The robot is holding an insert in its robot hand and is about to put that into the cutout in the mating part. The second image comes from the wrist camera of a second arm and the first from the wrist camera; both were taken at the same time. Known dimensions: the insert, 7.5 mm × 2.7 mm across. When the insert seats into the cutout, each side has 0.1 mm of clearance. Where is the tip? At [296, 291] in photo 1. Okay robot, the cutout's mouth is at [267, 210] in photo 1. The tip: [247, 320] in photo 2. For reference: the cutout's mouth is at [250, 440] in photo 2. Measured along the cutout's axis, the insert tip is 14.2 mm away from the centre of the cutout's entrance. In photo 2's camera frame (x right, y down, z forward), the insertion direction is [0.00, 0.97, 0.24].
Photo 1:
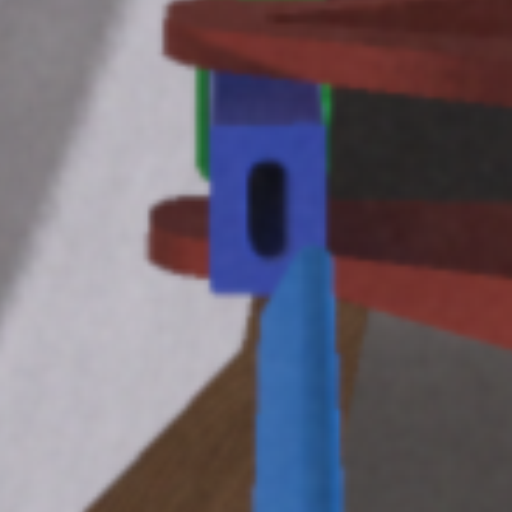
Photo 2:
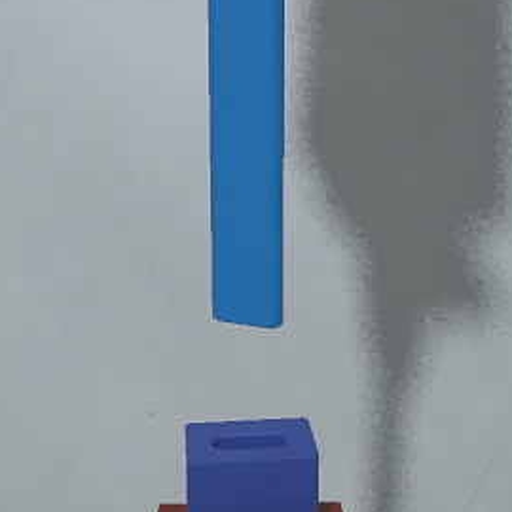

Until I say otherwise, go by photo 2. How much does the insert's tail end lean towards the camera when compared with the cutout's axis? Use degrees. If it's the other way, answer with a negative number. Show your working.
If it were straight, the insert would be seen about 68° from end-on
It's seen about 69° from end-on
Its tail end leans 69 - 68 = 1° further from the camera, so its tip points nearer to the camera
Answer: -1
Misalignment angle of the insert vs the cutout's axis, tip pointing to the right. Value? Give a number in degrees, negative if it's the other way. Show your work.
Tip at [247, 320]
30 mm back along its center line: [245, 18]
If it were straight, that would be at [246, 18]
The difference has a component of 0.6 px to the left
At about 10.74 px/mm, that's 0.6 / 10.74 = 0.1 mm
Its tail end leans asin(0.1 / 30) = 0° that way
Answer: 0
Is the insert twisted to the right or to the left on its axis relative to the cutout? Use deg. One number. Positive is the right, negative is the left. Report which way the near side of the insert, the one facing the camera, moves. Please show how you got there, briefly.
Across its tip, its midline runs from [213, 315] to [281, 326]
Matched to the cutout, that would run from [210, 322] to [284, 319]
So it's rolled about 29° to the left
Answer: -29
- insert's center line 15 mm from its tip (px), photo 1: [296, 386]
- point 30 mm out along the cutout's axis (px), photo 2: [249, 162]
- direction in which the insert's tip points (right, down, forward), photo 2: [0.00, 0.98, 0.22]
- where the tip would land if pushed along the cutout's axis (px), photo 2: [247, 449]
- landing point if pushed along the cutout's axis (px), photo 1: [291, 215]
